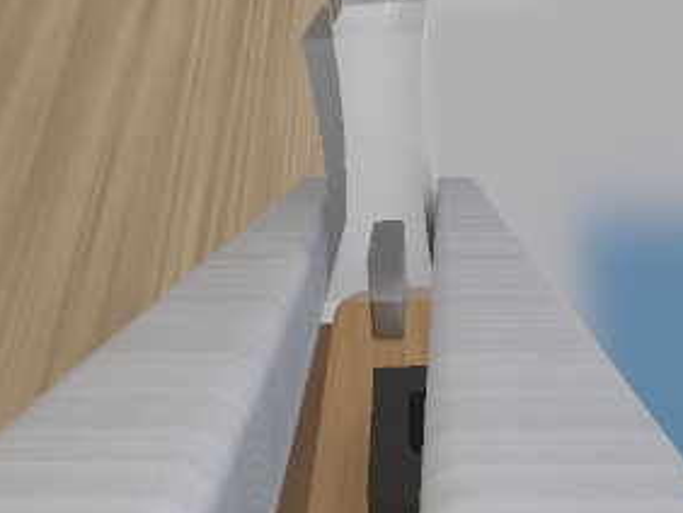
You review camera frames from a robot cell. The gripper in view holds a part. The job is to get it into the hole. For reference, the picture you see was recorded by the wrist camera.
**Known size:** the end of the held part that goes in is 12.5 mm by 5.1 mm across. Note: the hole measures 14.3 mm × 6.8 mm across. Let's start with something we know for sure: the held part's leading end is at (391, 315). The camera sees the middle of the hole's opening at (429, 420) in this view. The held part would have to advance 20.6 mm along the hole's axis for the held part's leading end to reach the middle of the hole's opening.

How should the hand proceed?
Tilt the part's rear end 2 degrees right, pivoting on its leading end. Turn it 4 degrees counterclockwise, as seen from its rear end. Move the part 6.0 mm right. Then push it straight in.

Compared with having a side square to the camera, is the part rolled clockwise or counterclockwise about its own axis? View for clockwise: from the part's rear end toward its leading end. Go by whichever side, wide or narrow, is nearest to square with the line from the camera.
Clockwise

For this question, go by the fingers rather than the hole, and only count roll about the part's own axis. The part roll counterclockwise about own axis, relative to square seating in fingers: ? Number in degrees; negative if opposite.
0

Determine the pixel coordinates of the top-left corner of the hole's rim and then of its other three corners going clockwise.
(409, 391), (446, 389), (451, 452), (409, 454)

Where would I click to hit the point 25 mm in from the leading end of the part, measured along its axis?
(381, 178)

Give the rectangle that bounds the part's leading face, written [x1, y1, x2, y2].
[373, 292, 407, 340]

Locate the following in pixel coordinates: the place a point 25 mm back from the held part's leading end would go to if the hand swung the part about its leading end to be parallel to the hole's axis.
(387, 176)

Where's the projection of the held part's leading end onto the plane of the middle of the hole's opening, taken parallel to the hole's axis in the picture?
(394, 421)

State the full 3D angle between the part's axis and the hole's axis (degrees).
2
